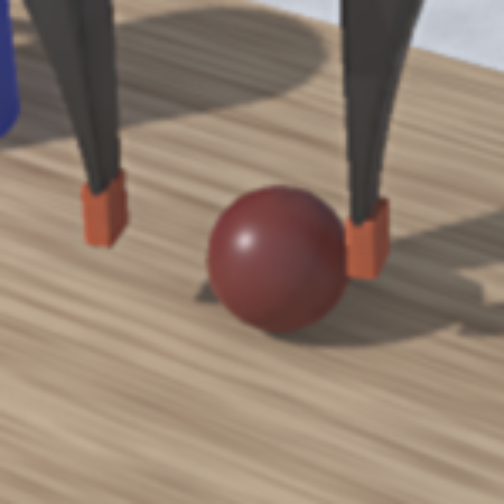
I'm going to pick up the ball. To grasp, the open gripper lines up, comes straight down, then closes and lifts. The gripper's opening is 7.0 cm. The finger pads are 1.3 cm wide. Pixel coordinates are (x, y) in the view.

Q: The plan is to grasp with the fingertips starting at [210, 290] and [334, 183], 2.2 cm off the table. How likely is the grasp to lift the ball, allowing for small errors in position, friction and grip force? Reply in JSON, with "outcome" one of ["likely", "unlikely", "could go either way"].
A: {"outcome": "likely"}
